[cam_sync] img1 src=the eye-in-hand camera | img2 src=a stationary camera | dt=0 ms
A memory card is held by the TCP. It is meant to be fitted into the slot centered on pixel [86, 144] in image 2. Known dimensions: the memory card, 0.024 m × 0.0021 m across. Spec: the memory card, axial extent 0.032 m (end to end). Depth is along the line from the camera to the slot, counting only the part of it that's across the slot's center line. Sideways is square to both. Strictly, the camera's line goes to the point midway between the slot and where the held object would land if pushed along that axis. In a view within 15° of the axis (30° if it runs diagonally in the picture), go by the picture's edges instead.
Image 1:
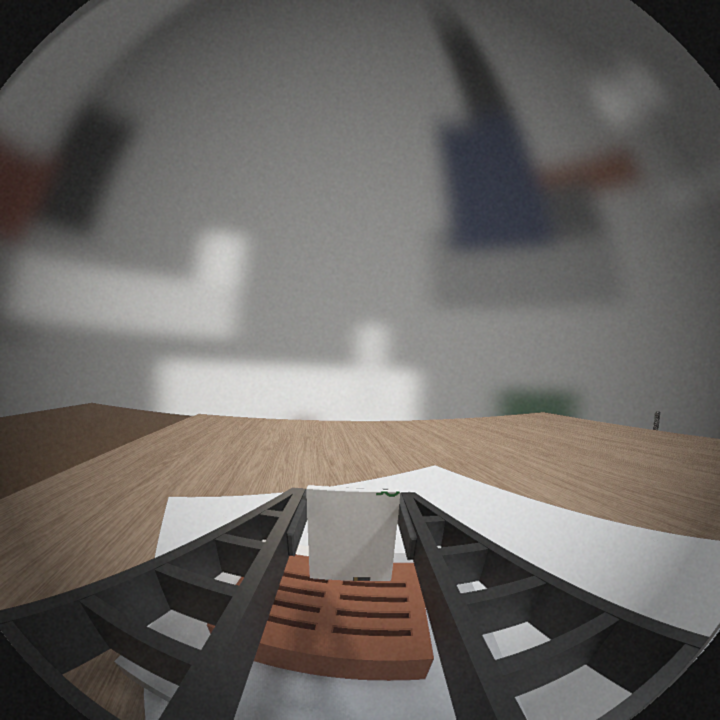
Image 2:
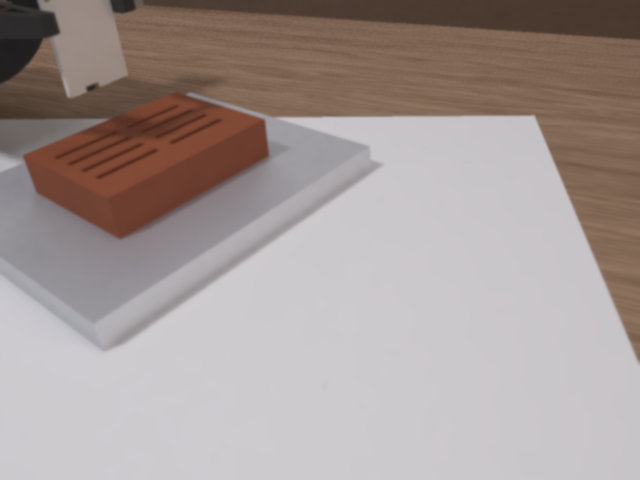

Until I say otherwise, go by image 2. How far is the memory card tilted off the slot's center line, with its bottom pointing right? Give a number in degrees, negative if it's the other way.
0
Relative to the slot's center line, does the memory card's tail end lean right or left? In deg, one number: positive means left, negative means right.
0
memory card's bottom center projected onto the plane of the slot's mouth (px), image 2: [114, 140]
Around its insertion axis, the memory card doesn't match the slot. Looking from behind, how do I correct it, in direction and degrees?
Clockwise by 4°
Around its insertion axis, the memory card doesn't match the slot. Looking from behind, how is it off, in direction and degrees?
Counter-clockwise by 4°
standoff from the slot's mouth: 20.4 mm
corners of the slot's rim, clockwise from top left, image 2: [53, 156], [112, 130], [117, 132], [57, 158]
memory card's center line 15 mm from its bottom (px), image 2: [87, 42]
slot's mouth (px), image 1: [372, 632]
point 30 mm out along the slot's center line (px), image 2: [61, 62]
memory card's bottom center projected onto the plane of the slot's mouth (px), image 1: [349, 618]
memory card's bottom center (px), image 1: [350, 578]
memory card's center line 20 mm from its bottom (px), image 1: [352, 527]
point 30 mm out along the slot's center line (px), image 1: [378, 570]
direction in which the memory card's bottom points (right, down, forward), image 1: [-0.04, 1.00, -0.04]
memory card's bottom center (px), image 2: [99, 86]
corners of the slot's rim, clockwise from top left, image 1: [333, 626], [410, 629], [411, 635], [332, 631]
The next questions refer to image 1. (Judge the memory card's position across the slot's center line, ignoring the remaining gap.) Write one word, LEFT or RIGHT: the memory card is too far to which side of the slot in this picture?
LEFT
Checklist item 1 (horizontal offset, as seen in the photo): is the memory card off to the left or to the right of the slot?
Left
